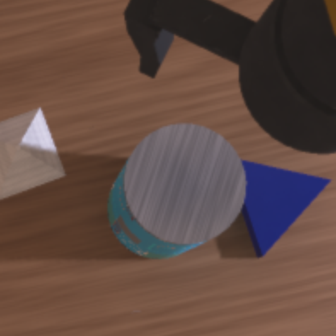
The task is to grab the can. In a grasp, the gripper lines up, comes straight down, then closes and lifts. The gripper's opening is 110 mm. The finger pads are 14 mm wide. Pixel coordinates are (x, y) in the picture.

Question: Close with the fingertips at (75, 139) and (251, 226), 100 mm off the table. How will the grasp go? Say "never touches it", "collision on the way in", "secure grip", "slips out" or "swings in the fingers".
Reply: secure grip
